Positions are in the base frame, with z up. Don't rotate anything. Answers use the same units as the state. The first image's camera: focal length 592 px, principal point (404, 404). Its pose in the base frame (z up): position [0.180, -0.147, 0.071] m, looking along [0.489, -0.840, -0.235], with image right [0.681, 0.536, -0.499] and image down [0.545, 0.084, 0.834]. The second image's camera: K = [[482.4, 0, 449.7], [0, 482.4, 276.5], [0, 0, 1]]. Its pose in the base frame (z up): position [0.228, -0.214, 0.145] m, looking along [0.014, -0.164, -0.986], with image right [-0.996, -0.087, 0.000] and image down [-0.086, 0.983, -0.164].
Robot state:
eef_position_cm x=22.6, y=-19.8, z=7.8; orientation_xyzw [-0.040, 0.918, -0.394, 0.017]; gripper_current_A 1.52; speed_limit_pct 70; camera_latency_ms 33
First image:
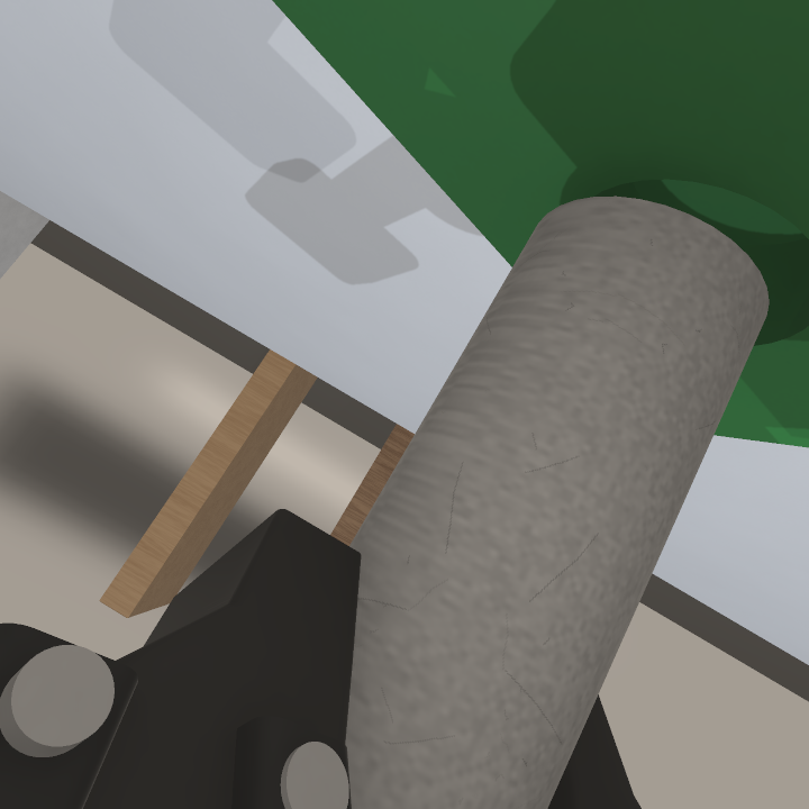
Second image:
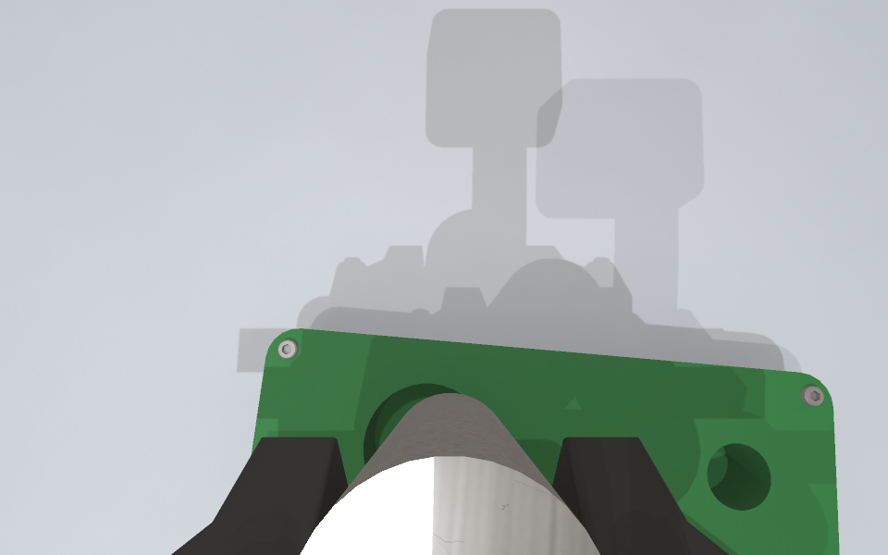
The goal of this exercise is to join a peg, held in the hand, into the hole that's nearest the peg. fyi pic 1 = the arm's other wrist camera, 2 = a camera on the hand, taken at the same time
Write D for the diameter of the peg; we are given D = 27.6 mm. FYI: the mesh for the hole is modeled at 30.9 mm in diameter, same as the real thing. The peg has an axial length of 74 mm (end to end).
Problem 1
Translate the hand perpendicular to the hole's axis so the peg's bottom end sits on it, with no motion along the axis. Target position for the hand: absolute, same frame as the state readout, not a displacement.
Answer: x=23.2, y=-19.8, z=7.8
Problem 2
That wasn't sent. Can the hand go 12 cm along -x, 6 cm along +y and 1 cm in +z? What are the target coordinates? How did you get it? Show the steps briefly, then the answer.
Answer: Now at x=22.6, y=-19.8, z=7.8
Move by x=-12.0, y=6.0, z=1.0
x: 22.6 - 12.0 = 10.6
y: -19.8 + 6.0 = -13.8
z: 7.8 + 1.0 = 8.8
Answer: x=10.6, y=-13.8, z=8.8
